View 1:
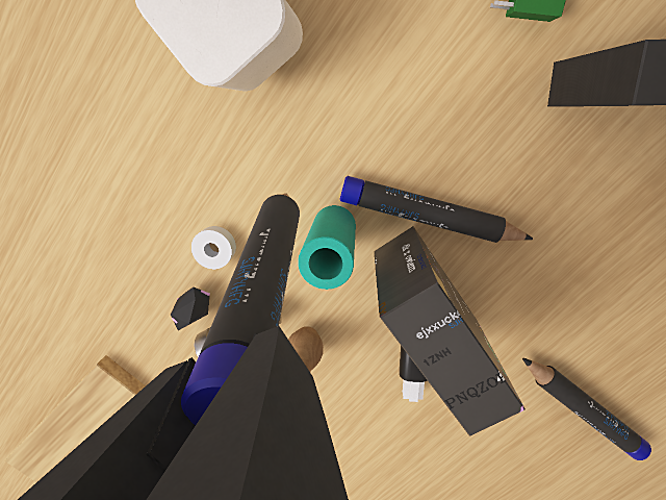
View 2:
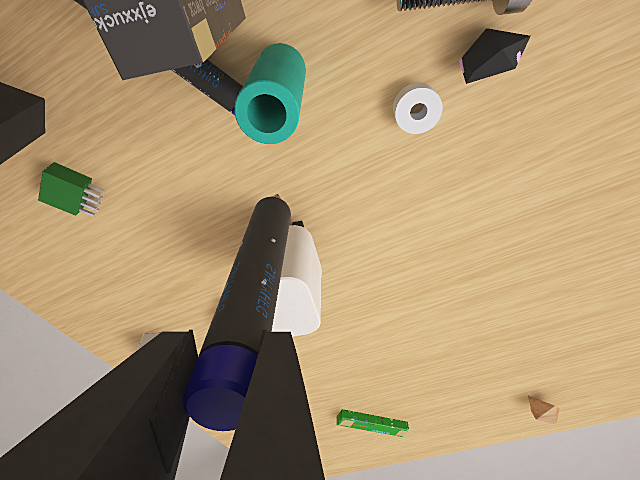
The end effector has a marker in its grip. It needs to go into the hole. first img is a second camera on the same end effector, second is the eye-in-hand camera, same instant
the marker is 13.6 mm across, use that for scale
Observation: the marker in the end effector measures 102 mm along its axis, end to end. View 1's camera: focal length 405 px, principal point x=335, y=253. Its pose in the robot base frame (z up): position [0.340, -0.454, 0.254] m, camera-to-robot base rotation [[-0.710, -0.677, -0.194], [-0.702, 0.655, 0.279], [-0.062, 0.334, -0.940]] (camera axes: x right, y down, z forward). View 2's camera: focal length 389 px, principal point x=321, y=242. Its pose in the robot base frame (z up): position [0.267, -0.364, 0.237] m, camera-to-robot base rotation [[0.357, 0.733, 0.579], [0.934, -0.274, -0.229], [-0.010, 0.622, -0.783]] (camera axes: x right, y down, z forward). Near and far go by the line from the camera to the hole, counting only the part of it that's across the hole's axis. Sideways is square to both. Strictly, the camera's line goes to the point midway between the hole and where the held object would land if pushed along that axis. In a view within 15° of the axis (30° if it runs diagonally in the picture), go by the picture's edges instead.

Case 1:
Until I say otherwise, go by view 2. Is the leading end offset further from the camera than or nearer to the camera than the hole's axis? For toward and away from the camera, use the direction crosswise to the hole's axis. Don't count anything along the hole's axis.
further
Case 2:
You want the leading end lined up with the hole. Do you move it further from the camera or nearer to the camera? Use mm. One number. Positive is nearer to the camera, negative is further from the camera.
+31
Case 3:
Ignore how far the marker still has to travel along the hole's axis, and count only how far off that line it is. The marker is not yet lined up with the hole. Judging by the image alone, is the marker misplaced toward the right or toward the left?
Toward the right
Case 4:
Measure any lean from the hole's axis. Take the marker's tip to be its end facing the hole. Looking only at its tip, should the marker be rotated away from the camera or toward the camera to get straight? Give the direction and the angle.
Toward the camera, 10°
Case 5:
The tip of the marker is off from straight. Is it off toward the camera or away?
away
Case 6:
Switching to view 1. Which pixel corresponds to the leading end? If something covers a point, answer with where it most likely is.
x=285, y=194
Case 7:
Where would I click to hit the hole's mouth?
x=325, y=264
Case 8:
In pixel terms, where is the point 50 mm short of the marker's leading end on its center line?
x=266, y=258
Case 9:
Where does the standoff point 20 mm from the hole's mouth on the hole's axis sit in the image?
x=321, y=283
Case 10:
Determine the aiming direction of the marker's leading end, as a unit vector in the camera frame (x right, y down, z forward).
[0.00, -0.48, 0.88]
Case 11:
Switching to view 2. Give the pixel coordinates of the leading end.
x=277, y=195
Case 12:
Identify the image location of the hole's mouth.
x=266, y=114
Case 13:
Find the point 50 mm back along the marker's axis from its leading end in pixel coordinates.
x=260, y=259
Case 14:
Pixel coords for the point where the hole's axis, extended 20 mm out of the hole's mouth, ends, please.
x=259, y=137
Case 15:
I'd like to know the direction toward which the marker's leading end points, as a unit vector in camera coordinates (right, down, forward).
[0.00, -0.48, 0.88]
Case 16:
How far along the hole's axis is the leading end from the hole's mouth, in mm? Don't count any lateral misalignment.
2 mm
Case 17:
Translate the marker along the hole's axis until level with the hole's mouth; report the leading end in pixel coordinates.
x=277, y=193
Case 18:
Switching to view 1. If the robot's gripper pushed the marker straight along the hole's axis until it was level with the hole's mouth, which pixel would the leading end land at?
x=286, y=193
